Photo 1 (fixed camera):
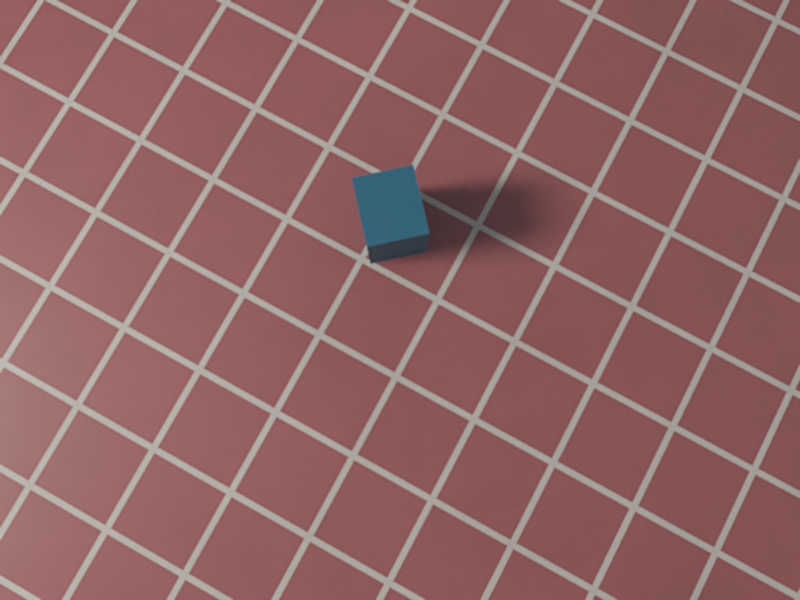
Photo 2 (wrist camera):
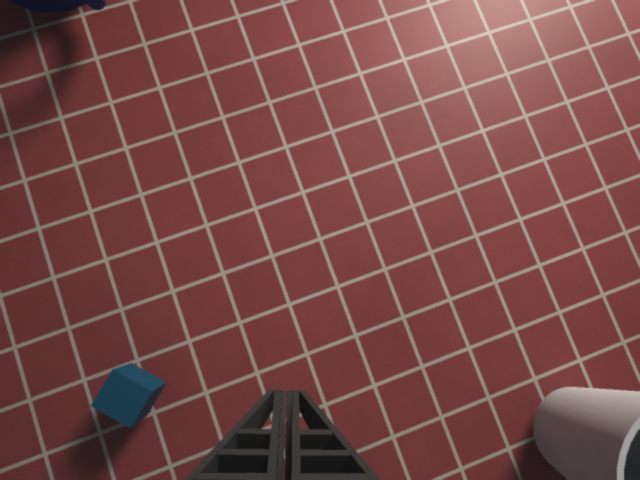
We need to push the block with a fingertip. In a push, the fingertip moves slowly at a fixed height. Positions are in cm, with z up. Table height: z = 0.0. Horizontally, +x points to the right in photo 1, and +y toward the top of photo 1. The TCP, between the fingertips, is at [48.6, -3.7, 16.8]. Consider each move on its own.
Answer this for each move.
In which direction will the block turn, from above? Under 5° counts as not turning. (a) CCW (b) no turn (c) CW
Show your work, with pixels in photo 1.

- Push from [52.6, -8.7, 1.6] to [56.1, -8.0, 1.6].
Center of mass: [390, 216]
Path: [290, 223] to [392, 201]
Looking along the push, its line passes 0.5 cm left of the center of mass.
Pushing on the left turns it clockwise.
Answer: c

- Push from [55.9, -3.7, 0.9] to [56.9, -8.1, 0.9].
Center of mass: [390, 216]
Path: [388, 92] to [415, 209]
Looking along the push, its line passes 0.9 cm left of the center of mass.
Pushing on the left turns it clockwise.
Answer: c

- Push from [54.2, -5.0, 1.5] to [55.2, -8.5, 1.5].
Center of mass: [390, 216]
Path: [339, 119] to [367, 216]
Looking along the push, its line passes 0.8 cm right of the center of mass.
Pushing on the right turns it counterclockwise.
Answer: a

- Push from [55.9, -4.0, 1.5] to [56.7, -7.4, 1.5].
Center of mass: [390, 216]
Path: [387, 90] to [409, 186]
Looking along the push, its line passes 0.9 cm left of the center of mass.
Pushing on the left turns it clockwise.
Answer: c

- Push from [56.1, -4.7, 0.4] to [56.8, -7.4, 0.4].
Center of mass: [390, 216]
Path: [394, 122] to [411, 195]
Looking along the push, its line passes 0.9 cm left of the center of mass.
Pushing on the left turns it clockwise.
Answer: c

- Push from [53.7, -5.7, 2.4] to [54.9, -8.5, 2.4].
Center of mass: [390, 216]
Path: [321, 127] to [355, 208]
Looking along the push, its line passes 1.0 cm right of the center of mass.
Pushing on the right turns it counterclockwise.
Answer: a
